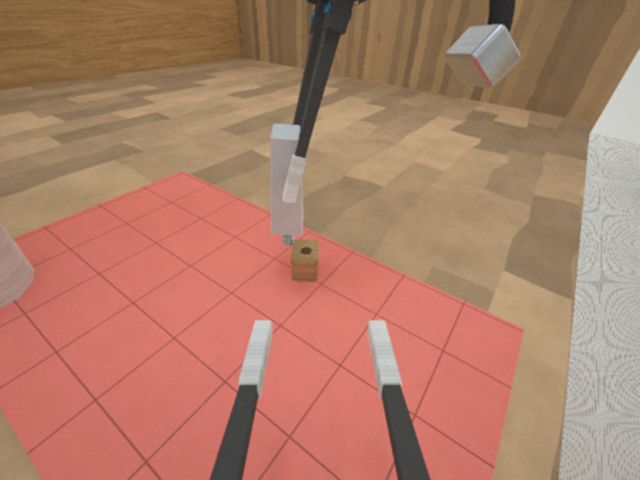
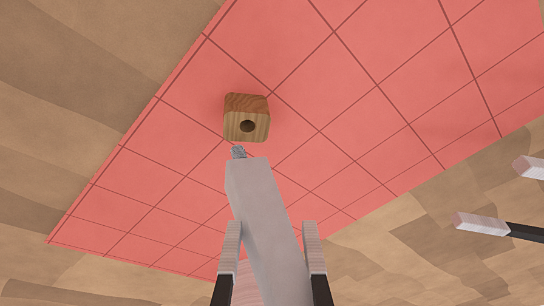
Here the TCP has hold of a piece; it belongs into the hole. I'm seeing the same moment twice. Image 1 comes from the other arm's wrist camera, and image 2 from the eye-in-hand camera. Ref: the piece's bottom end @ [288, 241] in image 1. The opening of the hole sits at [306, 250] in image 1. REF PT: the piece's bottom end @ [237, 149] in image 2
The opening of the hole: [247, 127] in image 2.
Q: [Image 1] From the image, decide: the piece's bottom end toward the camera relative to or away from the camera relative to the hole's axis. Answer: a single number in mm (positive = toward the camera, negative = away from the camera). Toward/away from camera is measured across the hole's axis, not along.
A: -6.9
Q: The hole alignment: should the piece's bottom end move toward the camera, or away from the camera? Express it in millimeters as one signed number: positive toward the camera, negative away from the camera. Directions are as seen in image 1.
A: 6.9
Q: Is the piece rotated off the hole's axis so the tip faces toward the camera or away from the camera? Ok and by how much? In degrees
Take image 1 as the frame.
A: Away, 12°
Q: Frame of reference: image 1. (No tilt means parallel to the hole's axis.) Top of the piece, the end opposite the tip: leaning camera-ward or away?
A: Camera-ward
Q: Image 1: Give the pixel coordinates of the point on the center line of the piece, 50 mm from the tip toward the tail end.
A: [287, 200]
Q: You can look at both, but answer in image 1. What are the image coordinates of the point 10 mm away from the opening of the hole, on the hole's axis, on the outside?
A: [306, 241]
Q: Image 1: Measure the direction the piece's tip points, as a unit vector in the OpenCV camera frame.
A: [-0.07, 0.64, 0.76]
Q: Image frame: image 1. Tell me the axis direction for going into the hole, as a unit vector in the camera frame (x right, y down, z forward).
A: [-0.04, 0.78, 0.62]
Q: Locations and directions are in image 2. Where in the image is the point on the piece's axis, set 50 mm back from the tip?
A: [257, 206]
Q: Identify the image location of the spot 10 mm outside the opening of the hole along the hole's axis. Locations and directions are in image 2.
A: [248, 136]
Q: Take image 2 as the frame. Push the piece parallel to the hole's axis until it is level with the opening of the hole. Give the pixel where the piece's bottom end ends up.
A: [236, 145]
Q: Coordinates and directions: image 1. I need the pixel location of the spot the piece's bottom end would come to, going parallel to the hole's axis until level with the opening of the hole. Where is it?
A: [288, 245]
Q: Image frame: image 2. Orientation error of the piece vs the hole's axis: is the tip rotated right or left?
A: Left
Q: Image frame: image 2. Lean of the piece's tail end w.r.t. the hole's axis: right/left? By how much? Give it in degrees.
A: Right, 12°
